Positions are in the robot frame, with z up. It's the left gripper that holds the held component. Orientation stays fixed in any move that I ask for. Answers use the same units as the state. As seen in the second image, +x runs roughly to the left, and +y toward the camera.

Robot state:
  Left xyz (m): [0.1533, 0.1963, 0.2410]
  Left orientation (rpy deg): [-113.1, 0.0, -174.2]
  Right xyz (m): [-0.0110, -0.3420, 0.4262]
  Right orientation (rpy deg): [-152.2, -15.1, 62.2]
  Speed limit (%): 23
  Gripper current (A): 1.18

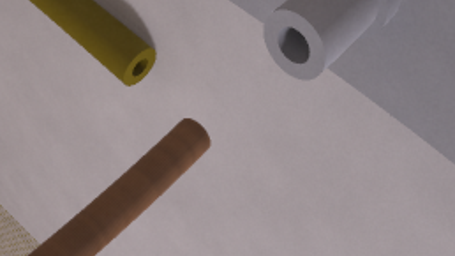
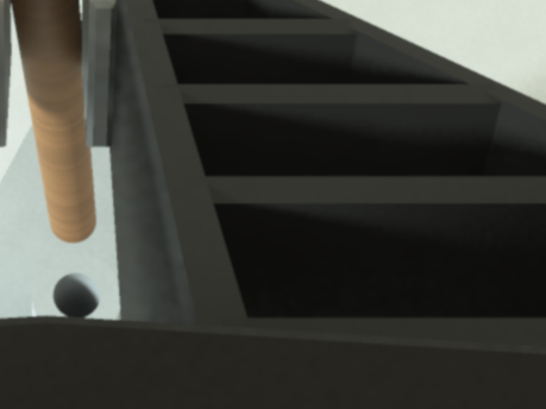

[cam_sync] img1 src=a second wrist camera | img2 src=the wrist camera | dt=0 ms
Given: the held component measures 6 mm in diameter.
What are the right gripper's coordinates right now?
[-0.0110, -0.3420, 0.4262]

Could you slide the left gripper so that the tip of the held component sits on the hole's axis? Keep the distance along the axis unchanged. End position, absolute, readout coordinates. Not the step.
[0.1523, 0.1960, 0.2410]
